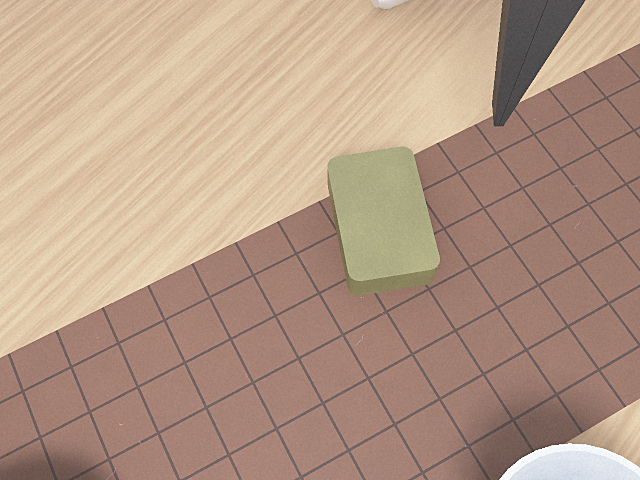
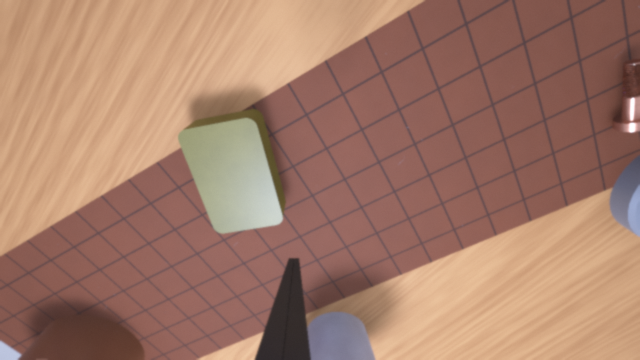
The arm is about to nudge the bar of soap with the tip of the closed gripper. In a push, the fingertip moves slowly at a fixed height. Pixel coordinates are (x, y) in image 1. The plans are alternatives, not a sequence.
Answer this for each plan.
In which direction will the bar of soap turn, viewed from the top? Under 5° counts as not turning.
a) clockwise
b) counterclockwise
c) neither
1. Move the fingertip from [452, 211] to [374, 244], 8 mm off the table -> a
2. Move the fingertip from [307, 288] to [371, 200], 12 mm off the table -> a
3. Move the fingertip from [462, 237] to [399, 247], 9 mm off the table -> a
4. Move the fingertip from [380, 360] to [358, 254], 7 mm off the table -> a
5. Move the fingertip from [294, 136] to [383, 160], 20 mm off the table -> a
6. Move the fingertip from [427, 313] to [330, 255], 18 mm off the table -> a
